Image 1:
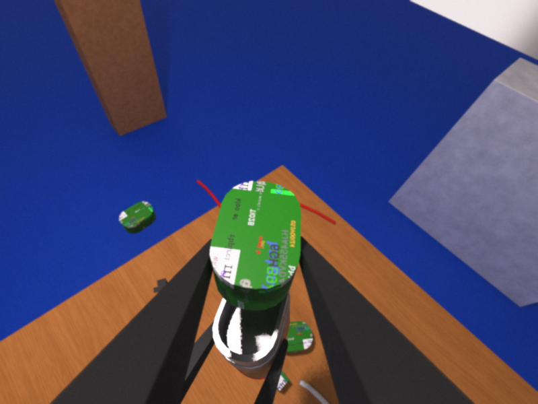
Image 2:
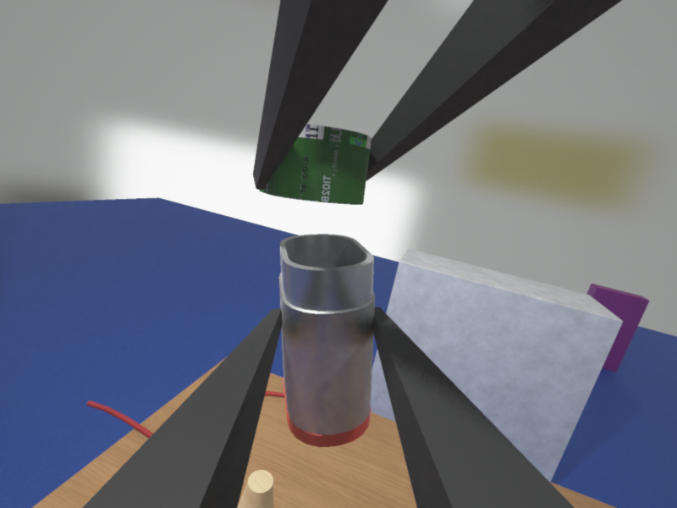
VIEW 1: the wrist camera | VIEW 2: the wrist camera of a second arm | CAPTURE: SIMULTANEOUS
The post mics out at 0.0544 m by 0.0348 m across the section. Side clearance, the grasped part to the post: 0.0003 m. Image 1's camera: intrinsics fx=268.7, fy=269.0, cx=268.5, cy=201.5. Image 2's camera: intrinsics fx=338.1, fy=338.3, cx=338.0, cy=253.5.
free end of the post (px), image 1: x=252, y=305
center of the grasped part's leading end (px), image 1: x=256, y=254
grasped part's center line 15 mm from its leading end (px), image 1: x=257, y=240
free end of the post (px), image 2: x=323, y=248
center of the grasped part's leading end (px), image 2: x=308, y=197
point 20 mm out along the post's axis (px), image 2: x=323, y=200
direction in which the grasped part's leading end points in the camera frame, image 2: [-0.11, 0.97, 0.20]
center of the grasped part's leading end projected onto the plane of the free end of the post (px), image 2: x=309, y=236
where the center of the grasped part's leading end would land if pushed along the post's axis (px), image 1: x=259, y=268
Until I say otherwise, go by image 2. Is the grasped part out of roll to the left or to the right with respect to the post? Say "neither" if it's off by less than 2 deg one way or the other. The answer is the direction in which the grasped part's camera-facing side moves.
right
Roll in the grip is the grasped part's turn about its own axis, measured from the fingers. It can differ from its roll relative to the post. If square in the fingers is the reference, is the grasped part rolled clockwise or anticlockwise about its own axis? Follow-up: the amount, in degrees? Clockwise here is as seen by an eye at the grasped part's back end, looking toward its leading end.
8 deg clockwise
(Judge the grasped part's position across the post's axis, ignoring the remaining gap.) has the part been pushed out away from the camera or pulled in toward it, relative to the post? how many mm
pushed out away from the camera, 21.2 mm
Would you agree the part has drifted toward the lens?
No
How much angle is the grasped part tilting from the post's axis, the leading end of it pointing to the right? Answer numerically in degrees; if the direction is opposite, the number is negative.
-6
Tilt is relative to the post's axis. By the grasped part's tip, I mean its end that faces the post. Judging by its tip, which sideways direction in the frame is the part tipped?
Left
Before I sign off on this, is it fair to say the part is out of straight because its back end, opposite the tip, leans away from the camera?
Yes
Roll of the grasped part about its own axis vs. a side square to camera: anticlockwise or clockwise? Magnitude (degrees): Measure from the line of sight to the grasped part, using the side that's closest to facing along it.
20 deg anticlockwise
